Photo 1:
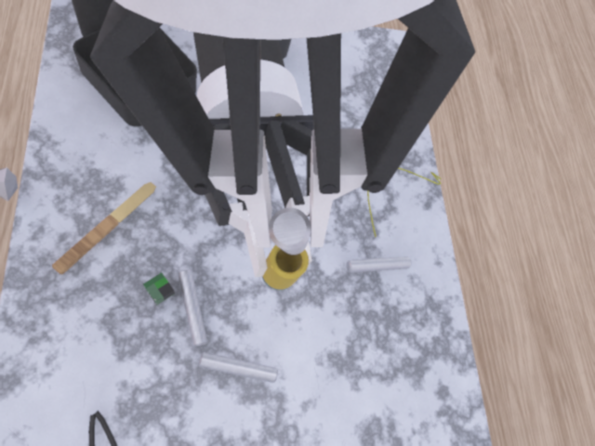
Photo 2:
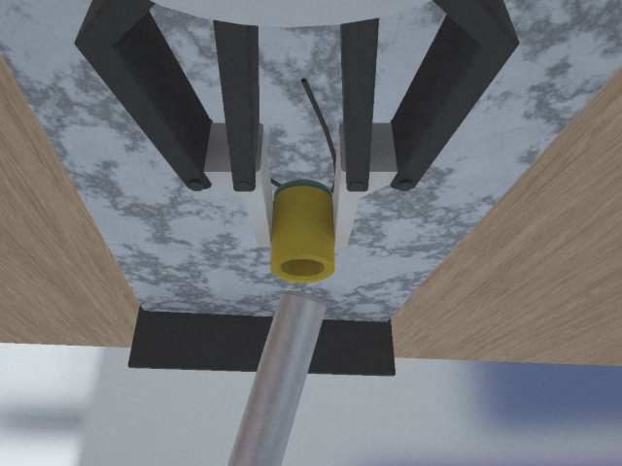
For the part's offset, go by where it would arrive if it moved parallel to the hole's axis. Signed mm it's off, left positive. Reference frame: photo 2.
-1 mm
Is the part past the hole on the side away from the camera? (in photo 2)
No
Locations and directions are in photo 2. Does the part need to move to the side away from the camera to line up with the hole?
Yes
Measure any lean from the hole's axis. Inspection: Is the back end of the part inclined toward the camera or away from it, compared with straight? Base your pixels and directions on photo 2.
The back end is inclined 14° away from the camera.
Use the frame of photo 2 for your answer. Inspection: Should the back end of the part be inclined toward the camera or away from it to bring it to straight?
The back end should be inclined 14° toward the camera.
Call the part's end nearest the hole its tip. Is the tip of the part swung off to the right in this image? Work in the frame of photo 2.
Yes.
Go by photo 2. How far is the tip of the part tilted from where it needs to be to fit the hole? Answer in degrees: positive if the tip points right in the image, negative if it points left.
+16°
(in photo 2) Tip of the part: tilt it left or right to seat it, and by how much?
Left by 16°
